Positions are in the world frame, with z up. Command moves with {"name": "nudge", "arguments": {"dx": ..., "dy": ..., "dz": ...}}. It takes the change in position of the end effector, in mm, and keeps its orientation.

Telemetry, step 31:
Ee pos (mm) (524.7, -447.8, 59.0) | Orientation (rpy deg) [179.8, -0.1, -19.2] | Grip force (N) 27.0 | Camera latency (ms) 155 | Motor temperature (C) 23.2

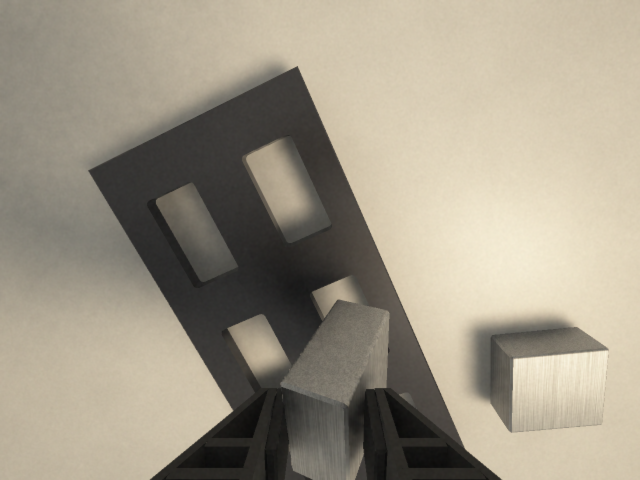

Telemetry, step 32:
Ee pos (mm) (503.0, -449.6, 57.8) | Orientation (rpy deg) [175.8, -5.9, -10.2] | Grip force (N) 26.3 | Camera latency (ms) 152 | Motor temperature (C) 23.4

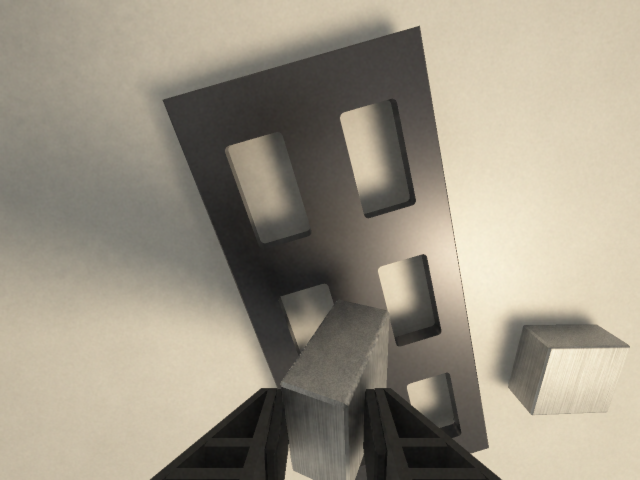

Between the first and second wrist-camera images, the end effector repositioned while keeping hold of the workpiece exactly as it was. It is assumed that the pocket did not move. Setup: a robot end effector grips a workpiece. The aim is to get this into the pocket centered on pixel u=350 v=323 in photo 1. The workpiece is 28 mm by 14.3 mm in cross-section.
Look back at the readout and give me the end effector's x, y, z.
(503.0, -449.6, 57.8)
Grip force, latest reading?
26.3 N
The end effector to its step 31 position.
{"name": "nudge", "arguments": {"dx": 21.7, "dy": 1.8, "dz": 1.2}}
